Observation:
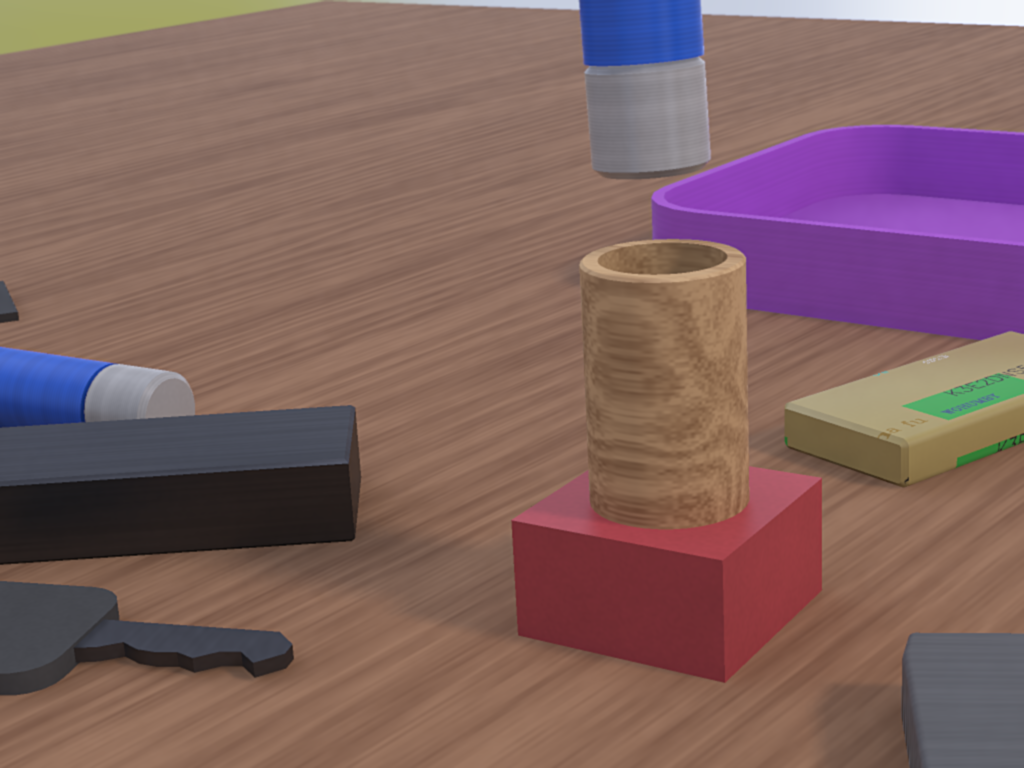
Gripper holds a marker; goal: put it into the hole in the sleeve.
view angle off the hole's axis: 76 degrees
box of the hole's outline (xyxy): [597, 242, 727, 274]
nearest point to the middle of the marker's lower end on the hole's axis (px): [659, 172]
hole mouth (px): [662, 258]
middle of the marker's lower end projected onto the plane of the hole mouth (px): [654, 256]

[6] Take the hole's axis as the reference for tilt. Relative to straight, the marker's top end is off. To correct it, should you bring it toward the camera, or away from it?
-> toward

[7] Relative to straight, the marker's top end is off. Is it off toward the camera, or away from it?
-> away
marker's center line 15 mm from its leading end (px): [642, 46]
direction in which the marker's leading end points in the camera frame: [0.09, 0.96, 0.25]

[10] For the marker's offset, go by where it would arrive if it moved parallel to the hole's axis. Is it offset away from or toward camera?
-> Away

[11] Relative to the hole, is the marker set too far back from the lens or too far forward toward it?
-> Too far back from the lens, 1.0 mm.
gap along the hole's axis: 10.8 mm

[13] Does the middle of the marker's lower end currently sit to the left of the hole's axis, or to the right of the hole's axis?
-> left
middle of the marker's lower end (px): [651, 170]
